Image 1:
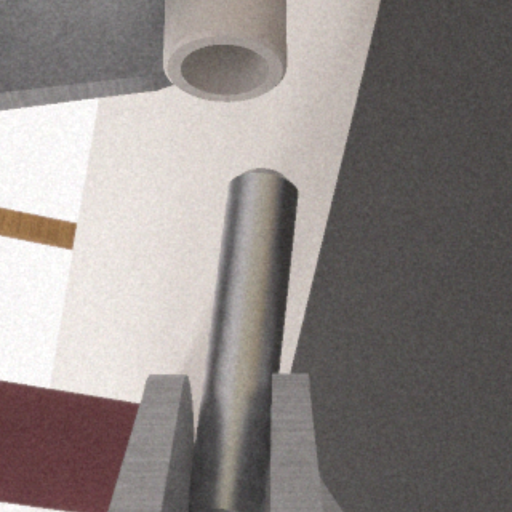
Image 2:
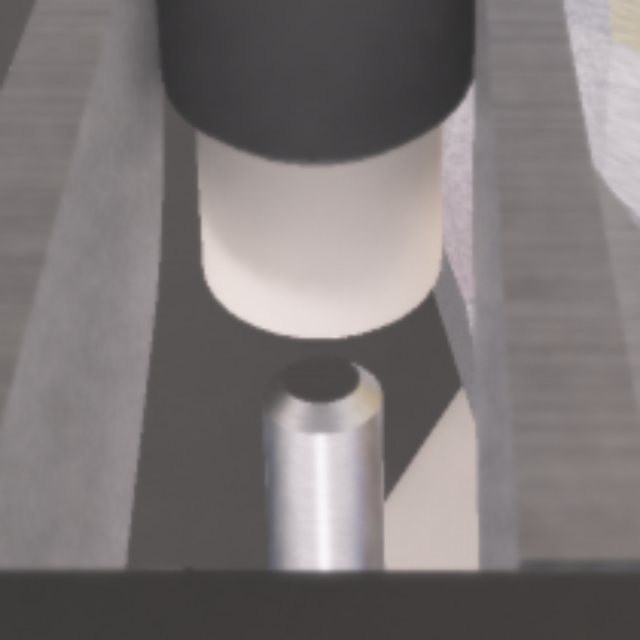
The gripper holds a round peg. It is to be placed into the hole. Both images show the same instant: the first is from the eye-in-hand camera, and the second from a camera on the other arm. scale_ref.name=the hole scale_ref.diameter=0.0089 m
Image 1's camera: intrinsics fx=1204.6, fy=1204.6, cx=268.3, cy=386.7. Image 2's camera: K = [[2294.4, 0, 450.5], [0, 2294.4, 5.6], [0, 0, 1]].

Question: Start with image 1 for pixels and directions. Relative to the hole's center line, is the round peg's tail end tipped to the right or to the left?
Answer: left
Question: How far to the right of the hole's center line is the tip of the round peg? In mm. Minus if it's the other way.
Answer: 4.0
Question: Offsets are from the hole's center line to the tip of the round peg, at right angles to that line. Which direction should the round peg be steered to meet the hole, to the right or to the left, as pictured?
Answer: It should be steered to the left.
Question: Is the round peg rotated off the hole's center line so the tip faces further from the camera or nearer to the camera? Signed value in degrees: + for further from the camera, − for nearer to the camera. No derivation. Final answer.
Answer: 1
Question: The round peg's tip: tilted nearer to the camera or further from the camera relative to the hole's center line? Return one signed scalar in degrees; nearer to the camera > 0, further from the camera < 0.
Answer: -1
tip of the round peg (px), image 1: (264, 179)
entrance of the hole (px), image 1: (225, 70)
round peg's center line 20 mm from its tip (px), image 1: (242, 370)
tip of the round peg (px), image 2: (321, 379)
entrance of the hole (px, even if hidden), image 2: (322, 262)
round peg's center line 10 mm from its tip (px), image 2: (325, 515)
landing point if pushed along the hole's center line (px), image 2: (317, 214)
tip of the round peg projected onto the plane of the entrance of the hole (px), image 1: (264, 72)
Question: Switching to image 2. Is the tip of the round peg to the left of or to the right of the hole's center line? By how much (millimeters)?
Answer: 0.2 mm left
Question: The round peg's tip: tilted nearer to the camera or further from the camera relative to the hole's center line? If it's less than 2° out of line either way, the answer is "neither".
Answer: further
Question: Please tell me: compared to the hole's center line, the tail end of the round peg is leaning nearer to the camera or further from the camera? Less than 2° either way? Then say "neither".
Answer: nearer
